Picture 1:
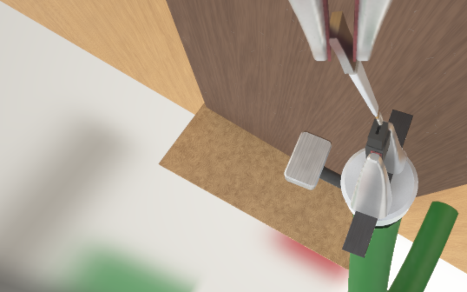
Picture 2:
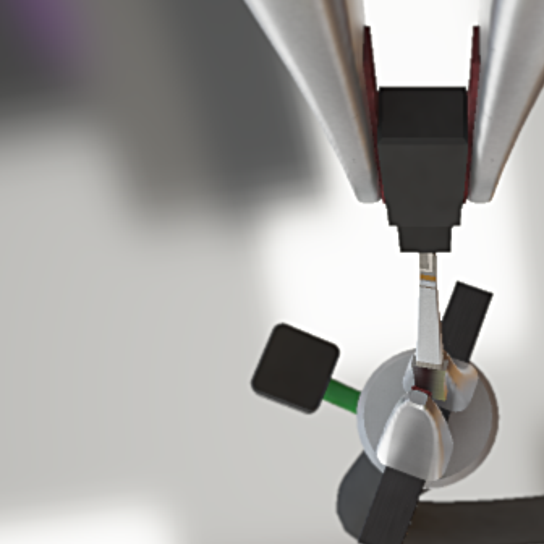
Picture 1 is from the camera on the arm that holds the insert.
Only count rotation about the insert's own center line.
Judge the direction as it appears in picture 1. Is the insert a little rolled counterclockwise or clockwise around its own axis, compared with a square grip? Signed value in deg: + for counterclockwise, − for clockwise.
-10

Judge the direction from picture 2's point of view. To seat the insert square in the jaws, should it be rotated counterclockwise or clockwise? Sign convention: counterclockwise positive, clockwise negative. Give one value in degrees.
-10

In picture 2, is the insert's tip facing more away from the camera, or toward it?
Toward
